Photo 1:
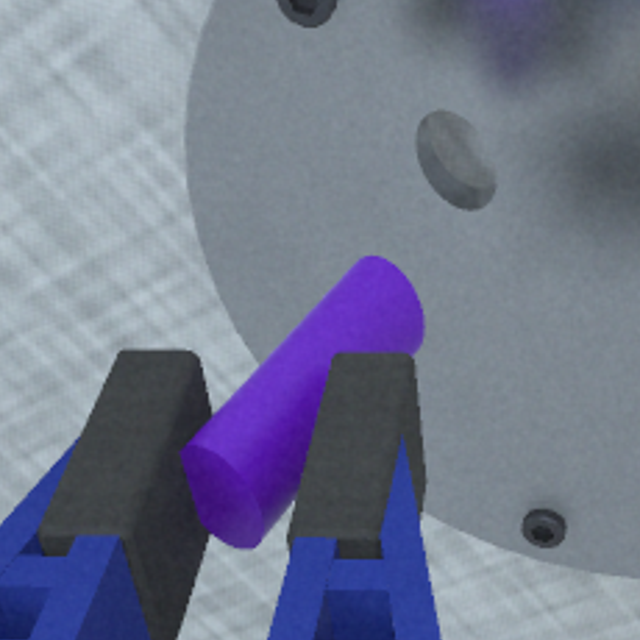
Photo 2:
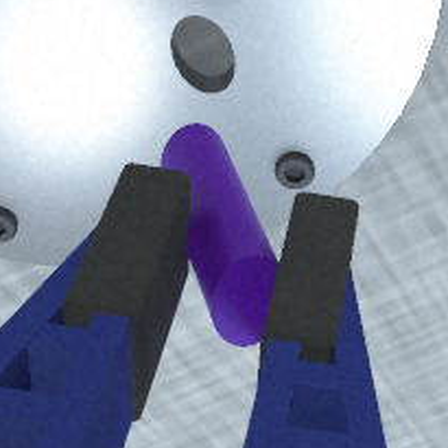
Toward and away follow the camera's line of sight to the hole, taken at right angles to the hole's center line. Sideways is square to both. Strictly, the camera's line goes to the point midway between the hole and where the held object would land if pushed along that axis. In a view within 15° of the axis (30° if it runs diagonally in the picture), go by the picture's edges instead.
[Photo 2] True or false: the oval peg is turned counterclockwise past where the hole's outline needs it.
False
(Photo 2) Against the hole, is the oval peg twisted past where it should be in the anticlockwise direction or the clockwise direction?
clockwise
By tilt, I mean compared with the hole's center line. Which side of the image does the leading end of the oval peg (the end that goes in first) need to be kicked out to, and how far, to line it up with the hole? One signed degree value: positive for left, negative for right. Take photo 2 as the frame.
-14°
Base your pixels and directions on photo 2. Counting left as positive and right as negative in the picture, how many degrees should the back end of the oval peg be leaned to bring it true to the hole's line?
14°
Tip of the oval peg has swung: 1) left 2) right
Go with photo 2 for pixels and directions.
1
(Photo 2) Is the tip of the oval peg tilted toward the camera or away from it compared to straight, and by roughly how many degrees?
Away from the camera, 4°
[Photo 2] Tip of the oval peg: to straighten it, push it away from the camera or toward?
Toward
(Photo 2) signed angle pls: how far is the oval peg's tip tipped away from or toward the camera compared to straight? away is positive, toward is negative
+4°
